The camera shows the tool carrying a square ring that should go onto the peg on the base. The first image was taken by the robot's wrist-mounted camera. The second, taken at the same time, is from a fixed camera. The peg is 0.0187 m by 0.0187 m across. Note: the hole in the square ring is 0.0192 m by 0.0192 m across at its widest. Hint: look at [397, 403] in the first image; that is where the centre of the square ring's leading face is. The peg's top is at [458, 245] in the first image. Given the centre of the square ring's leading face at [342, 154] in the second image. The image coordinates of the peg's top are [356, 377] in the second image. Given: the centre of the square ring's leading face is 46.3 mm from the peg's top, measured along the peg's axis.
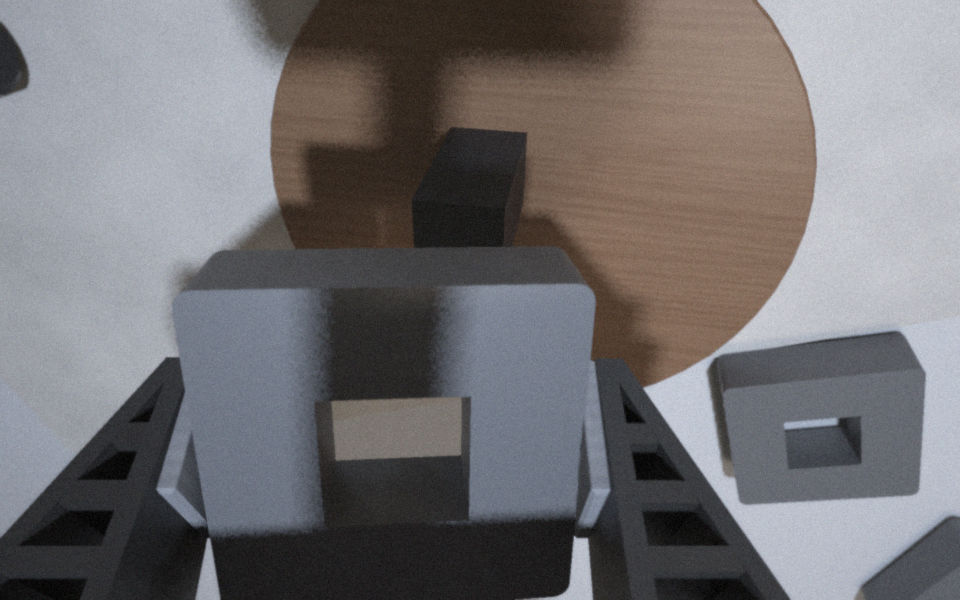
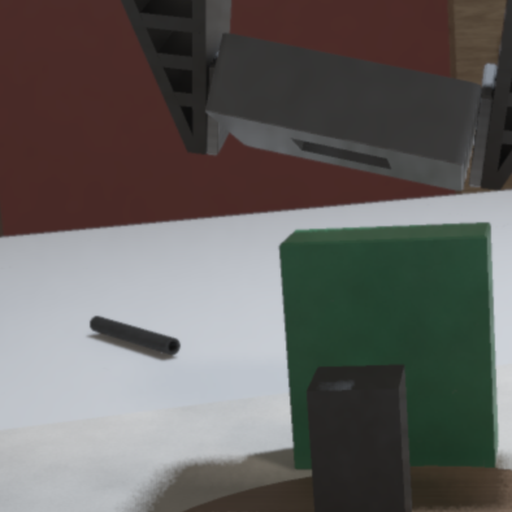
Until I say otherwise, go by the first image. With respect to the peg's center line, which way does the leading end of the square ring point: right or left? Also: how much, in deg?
left, 9.8°
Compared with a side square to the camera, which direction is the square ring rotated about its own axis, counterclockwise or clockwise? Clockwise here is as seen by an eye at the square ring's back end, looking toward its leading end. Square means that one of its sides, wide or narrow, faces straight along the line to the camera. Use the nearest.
counterclockwise
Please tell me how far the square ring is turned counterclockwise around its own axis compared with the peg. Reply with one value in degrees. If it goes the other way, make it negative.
0.0
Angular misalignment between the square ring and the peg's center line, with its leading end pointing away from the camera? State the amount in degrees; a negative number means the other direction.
17.7
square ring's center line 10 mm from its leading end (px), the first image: [396, 442]
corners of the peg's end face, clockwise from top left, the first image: [411, 200], [504, 208], [501, 287], [415, 278]
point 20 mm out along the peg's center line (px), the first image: [436, 301]
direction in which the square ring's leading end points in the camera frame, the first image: [-0.10, -0.38, 0.92]
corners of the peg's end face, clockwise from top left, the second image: [317, 366], [404, 364], [398, 388], [306, 391]
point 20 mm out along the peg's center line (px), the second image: [351, 282]
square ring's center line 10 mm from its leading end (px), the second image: [353, 105]
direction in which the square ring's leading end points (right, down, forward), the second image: [-0.22, 0.97, 0.03]
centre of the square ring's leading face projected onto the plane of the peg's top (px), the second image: [355, 377]
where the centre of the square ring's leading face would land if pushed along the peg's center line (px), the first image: [457, 245]
